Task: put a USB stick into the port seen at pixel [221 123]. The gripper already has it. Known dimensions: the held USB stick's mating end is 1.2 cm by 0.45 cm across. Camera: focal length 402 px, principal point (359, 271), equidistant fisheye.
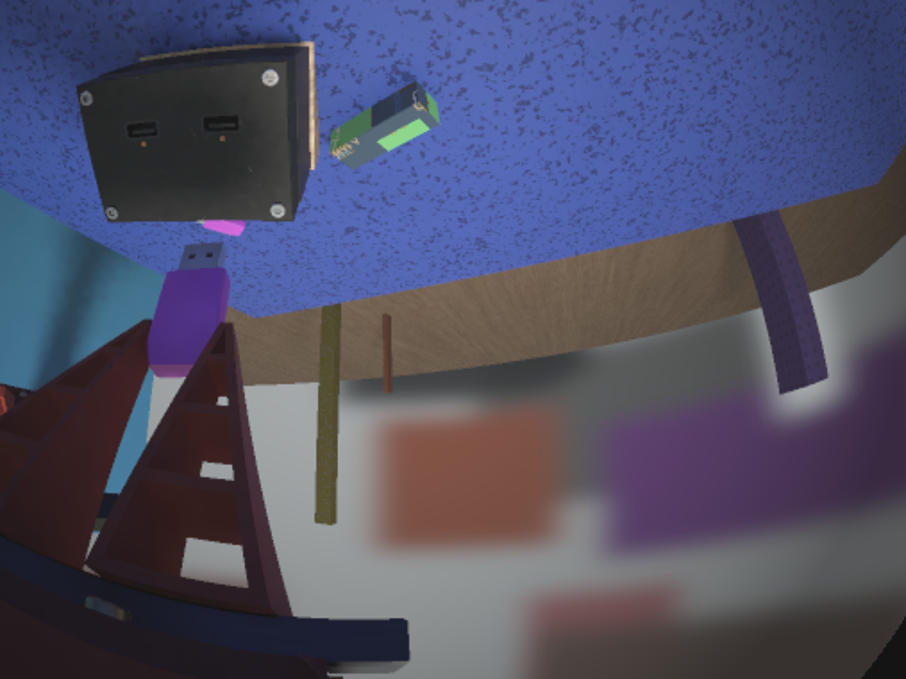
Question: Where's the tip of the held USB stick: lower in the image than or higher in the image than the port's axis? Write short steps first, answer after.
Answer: Leading end at (205, 248), port at (221, 123)
Gap along the axis ≈ 35.5 mm
Pushed straight in, it lands at (235, 196)
Its miss has a component of 73.7 px toward the bottom of the picture
Scale that way ≈ 2.64 px/mm
Offset = 73.7 / 2.64 = 27.9 mm
Answer: lower
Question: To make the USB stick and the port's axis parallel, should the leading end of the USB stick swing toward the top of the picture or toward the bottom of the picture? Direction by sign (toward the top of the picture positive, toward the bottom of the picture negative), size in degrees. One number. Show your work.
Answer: Leading end at (205, 248)
30 mm back along its center line: (187, 330)
If it were straight, that would be at (170, 316)
The difference has a component of 15.7 px toward the bottom of the picture
At about 3.23 px/mm, that's 15.7 / 3.23 = 4.9 mm
Its tail end leans asin(4.9 / 30) = 9° that way, so its leading end points toward the top of the picture
Answer: -9
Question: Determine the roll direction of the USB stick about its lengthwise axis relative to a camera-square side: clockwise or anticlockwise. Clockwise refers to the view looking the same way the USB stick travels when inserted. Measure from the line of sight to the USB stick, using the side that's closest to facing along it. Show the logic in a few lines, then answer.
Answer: Across its leading end, its midline runs from (187, 249) to (225, 246)
Square to the camera, that would run from (186, 243) to (225, 253)
So it's rolled about 25° anticlockwise
Answer: anticlockwise
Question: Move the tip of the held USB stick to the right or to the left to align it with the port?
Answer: left
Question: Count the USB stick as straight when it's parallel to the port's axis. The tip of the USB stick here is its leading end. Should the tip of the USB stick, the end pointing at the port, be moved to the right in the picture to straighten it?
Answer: Yes
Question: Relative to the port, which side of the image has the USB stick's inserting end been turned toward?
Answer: Left
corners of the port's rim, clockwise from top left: (203, 117), (238, 115), (239, 130), (204, 131)
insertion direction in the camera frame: [0.00, -0.59, 0.81]
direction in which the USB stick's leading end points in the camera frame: [-0.10, -0.71, 0.70]
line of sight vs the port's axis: 23°
